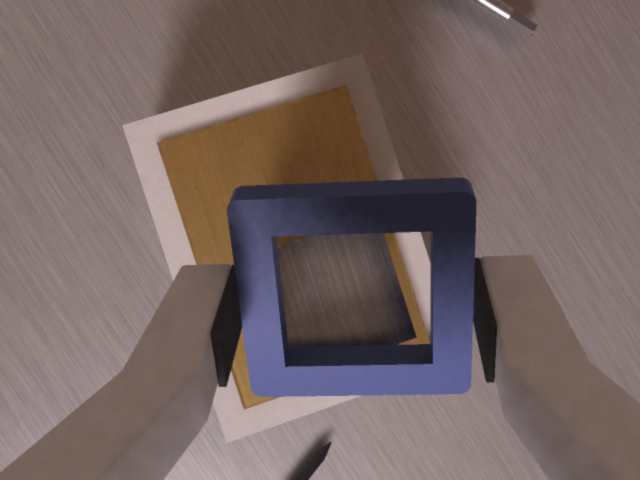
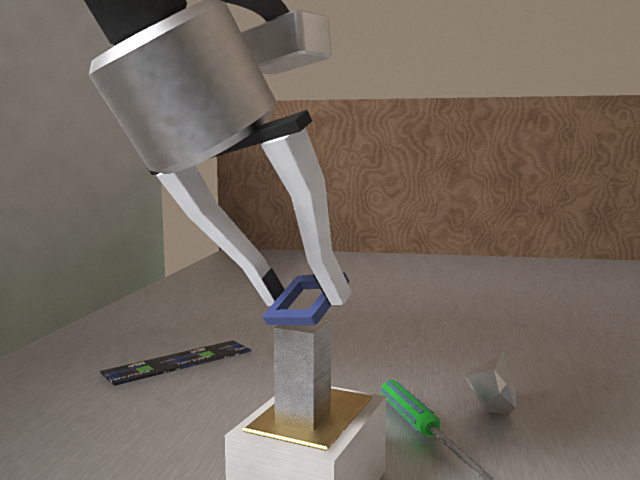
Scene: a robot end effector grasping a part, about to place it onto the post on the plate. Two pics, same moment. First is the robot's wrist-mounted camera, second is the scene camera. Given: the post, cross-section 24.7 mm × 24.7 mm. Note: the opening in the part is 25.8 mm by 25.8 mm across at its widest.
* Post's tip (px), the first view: (336, 296)
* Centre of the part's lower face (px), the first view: (355, 284)
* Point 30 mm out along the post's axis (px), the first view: (362, 307)
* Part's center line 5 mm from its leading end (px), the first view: (355, 299)
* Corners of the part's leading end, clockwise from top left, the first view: (231, 185), (472, 176), (466, 373), (256, 376)
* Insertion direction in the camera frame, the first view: [-0.11, 0.02, 0.99]
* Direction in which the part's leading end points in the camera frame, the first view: [0.06, -0.46, 0.88]
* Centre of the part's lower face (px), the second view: (308, 302)
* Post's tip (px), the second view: (302, 324)
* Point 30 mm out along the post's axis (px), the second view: (302, 273)
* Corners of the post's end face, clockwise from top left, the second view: (273, 327), (293, 316), (331, 321), (313, 333)
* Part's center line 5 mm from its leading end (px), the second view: (304, 296)
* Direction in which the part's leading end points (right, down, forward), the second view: [0.44, 0.81, 0.38]
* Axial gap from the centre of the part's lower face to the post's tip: 12.5 mm
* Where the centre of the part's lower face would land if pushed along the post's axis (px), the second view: (308, 324)
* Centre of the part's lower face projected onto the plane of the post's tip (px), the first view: (345, 281)

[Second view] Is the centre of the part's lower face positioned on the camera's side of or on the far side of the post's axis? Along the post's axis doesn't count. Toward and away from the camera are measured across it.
Far side

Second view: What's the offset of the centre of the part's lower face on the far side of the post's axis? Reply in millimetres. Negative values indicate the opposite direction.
+0.8

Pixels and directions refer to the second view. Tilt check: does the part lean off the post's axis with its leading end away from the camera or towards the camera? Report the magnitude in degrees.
16 degrees away

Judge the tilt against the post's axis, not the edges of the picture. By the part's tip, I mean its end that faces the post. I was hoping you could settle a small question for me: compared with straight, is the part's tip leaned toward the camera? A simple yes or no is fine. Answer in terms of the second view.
No

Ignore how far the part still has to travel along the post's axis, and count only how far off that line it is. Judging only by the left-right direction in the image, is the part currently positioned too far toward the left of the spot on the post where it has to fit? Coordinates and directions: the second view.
No

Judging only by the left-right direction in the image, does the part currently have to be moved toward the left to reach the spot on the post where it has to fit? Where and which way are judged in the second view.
Yes

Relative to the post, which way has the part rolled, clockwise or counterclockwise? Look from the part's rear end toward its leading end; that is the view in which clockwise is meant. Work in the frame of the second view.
Clockwise

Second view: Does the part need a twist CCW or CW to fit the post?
It needs a 14° twist CCW.

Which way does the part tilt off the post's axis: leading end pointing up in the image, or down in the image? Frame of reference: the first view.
Up
